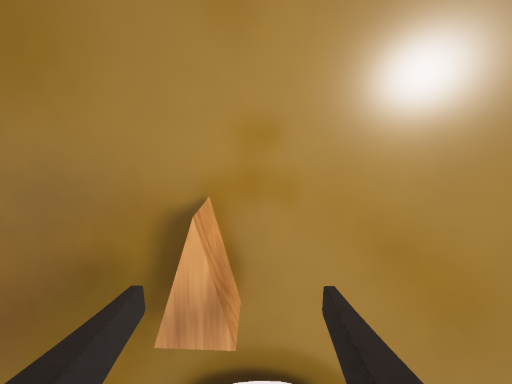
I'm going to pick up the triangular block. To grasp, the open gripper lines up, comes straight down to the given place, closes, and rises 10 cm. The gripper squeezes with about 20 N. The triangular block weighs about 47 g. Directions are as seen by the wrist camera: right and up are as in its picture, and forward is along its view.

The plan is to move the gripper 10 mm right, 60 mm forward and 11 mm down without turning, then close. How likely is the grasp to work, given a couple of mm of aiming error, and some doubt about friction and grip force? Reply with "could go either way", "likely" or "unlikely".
unlikely
